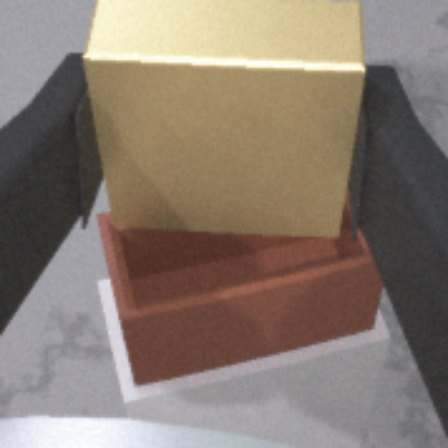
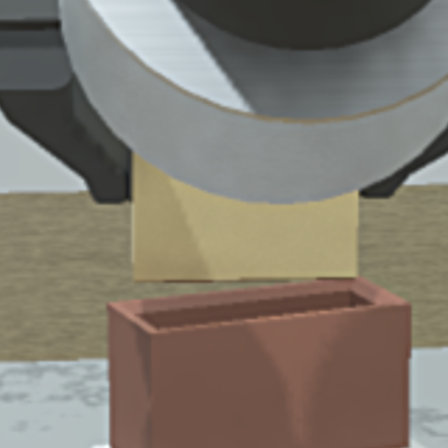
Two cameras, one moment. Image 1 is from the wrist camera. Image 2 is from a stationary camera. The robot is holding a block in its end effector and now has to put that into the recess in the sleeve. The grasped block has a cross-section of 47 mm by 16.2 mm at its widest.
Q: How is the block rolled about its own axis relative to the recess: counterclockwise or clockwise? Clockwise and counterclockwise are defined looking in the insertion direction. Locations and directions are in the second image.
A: Clockwise

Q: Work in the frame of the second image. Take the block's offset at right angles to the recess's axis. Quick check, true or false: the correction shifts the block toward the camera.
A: True

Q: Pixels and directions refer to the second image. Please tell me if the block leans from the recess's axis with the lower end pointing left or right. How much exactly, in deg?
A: Left, 1°

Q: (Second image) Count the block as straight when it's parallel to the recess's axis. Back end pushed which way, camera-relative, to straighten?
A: Away from the camera.

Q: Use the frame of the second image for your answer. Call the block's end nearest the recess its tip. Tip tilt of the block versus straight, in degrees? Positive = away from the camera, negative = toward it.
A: +2°
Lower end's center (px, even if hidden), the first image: (227, 202)
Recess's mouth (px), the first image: (240, 237)
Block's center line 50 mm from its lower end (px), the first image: (226, 44)
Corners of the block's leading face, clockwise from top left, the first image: (126, 168), (334, 178), (334, 236), (117, 225)
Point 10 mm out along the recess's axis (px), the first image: (240, 211)
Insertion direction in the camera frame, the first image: [-0.03, 0.73, 0.69]
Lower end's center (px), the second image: (244, 272)
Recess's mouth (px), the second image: (259, 303)
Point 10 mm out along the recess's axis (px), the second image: (259, 258)
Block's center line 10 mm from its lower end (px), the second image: (244, 227)
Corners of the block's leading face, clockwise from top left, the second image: (135, 264), (347, 261), (353, 279), (136, 283)
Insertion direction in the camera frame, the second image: [-0.03, 0.98, 0.21]
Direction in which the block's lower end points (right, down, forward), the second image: [-0.05, 0.97, 0.24]
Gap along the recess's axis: 5.7 mm
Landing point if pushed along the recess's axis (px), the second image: (244, 297)
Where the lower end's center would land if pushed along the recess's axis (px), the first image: (227, 217)
